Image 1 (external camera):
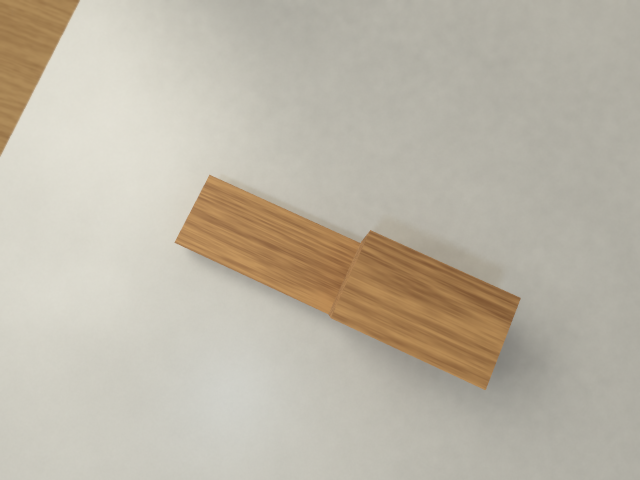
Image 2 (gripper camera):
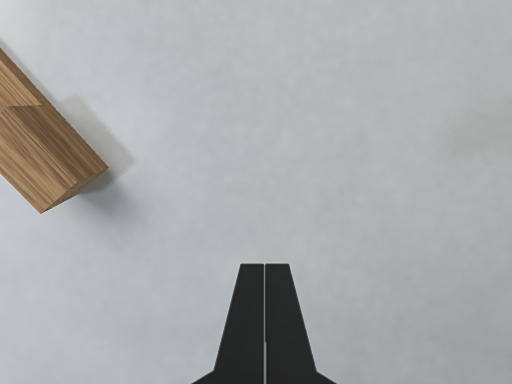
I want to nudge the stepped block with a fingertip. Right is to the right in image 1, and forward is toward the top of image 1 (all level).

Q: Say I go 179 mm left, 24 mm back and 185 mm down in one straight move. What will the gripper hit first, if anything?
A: The stepped block
